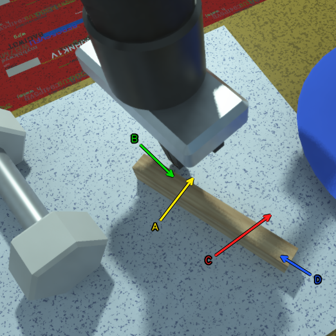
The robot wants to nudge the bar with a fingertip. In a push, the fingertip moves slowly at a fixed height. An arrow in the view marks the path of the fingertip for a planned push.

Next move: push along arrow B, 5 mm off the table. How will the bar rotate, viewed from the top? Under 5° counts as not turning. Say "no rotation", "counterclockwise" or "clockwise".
no rotation
